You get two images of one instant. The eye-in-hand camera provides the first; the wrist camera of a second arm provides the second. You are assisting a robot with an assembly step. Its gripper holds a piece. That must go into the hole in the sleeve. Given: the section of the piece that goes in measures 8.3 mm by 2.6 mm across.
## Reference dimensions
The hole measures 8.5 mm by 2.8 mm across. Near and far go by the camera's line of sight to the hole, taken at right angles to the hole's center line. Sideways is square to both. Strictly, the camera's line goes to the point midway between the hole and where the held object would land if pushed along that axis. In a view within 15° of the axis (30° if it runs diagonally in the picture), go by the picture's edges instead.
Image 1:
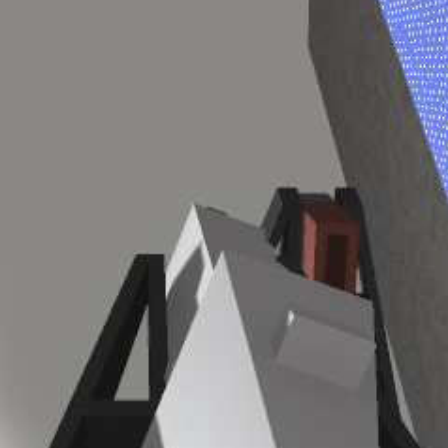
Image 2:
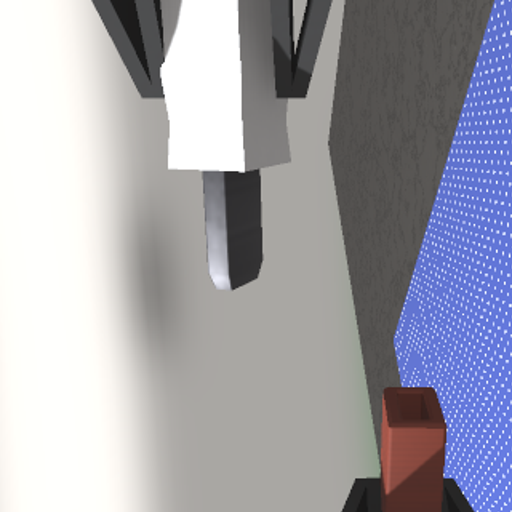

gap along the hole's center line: 11 mm
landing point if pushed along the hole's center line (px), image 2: [241, 382]

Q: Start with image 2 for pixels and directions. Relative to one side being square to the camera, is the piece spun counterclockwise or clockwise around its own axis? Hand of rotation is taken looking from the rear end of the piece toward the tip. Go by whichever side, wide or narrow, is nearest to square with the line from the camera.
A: clockwise
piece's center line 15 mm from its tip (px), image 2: [230, 135]

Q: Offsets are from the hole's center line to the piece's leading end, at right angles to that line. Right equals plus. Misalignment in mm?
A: -19 mm

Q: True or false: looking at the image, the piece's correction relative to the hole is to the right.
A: True

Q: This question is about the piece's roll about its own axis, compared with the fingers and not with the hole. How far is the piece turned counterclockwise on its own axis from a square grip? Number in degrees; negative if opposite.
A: -20

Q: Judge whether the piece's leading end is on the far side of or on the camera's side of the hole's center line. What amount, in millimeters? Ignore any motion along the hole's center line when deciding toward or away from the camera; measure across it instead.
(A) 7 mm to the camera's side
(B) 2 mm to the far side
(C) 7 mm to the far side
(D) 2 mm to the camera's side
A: C

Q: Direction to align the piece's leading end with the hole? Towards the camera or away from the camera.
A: towards
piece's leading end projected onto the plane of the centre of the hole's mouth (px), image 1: [197, 217]
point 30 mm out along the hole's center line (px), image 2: [428, 96]
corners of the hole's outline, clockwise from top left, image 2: [397, 390], [422, 390], [430, 418], [403, 418]
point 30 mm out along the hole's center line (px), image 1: [393, 339]
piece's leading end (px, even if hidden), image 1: [202, 237]
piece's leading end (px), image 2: [237, 283]

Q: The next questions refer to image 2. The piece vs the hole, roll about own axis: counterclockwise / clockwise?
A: clockwise
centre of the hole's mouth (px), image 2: [413, 404]
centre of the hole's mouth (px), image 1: [336, 265]

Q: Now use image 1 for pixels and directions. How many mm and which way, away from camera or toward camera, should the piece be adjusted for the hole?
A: 15 mm away from the camera.

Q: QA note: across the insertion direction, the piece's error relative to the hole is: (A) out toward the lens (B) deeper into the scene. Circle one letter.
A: A

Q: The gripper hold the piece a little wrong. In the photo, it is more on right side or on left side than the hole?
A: Left side

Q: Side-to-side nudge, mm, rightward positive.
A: 13 mm
